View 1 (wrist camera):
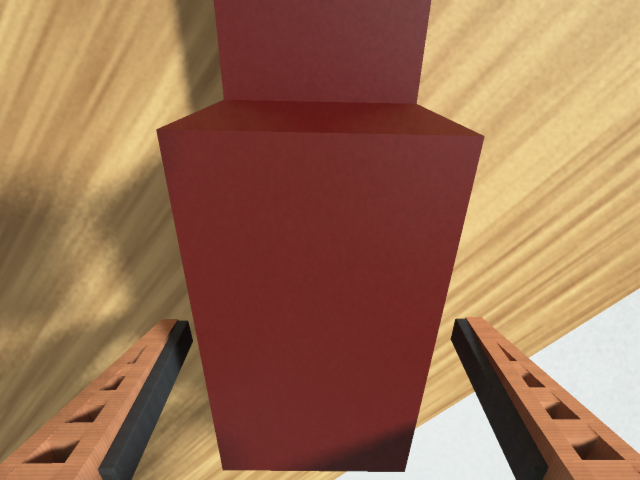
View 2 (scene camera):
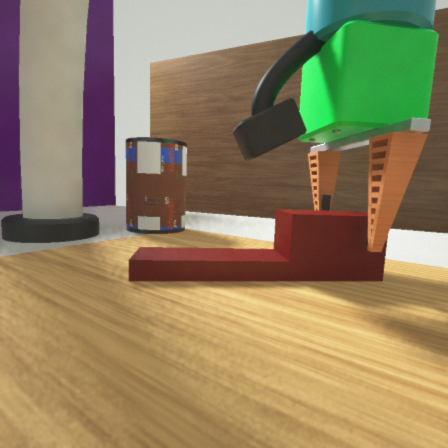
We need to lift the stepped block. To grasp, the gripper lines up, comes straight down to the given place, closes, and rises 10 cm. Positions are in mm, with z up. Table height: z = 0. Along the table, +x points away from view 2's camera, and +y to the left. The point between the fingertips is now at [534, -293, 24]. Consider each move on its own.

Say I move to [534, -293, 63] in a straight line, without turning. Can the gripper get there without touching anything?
Yes

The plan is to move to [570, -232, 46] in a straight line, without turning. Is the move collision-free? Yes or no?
No

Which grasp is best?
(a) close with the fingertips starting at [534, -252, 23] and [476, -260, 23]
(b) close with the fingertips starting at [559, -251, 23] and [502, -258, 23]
(b)

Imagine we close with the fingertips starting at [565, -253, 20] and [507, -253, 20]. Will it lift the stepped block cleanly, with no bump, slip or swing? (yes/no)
yes

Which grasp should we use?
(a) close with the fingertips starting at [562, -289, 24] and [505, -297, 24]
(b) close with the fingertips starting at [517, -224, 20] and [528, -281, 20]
(a)

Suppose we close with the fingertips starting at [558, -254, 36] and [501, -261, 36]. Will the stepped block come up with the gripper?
Yes

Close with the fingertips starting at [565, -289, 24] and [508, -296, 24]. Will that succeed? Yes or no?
Yes

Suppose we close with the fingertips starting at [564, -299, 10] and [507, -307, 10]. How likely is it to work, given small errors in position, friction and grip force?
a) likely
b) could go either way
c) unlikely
a

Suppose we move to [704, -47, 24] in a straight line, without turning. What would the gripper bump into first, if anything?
The stepped block

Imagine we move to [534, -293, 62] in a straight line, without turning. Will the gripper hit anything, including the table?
No.

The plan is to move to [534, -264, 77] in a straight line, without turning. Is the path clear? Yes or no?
Yes
